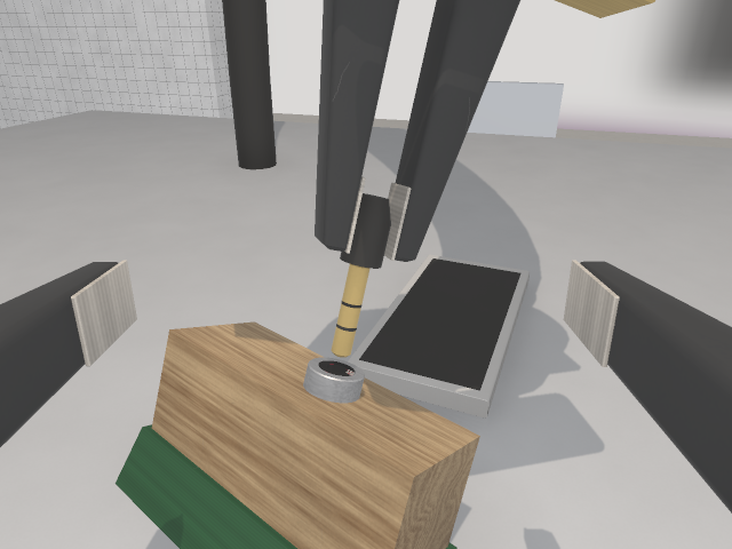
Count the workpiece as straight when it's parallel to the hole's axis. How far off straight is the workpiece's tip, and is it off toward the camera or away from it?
2°, away from the camera
